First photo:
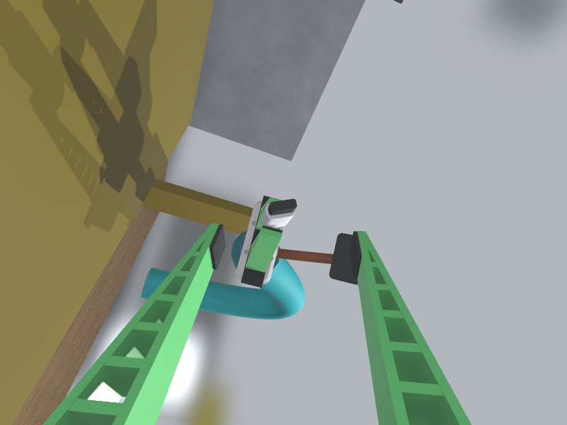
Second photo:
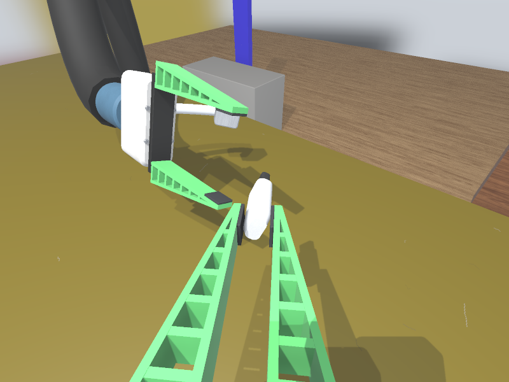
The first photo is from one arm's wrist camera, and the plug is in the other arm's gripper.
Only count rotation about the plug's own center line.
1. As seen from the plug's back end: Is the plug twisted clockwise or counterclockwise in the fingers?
clockwise
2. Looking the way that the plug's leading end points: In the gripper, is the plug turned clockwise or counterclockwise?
clockwise
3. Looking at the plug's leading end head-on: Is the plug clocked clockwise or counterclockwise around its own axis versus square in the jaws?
counterclockwise
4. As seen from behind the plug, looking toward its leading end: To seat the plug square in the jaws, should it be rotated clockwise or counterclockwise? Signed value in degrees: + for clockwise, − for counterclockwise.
-24
